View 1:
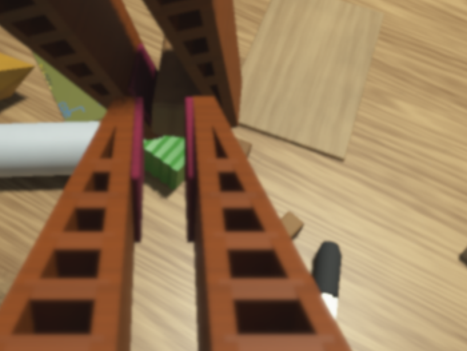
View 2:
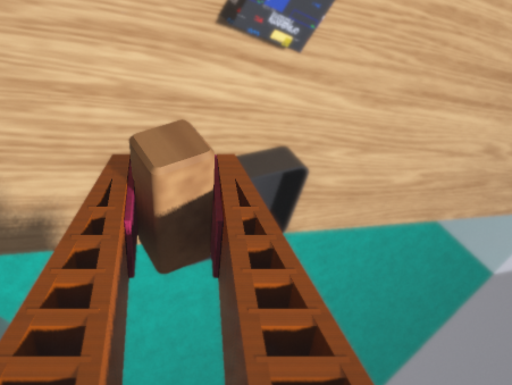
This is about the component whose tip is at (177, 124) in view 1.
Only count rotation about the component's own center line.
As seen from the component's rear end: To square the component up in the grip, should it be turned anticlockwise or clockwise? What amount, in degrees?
25.7° clockwise
